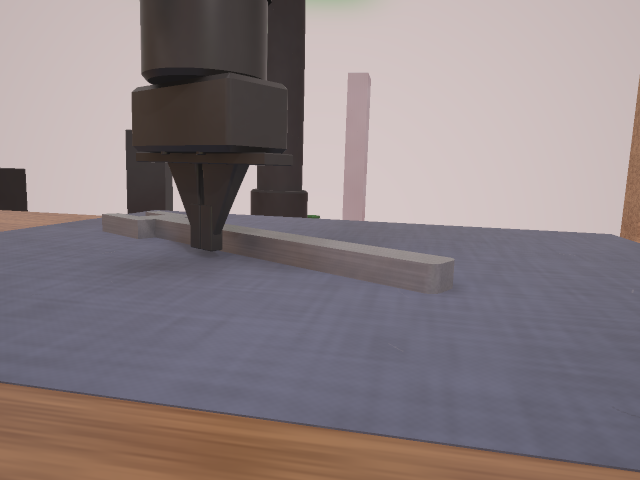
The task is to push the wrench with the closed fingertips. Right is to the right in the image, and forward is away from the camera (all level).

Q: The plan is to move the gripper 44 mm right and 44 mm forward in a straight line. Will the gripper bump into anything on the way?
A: Yes.
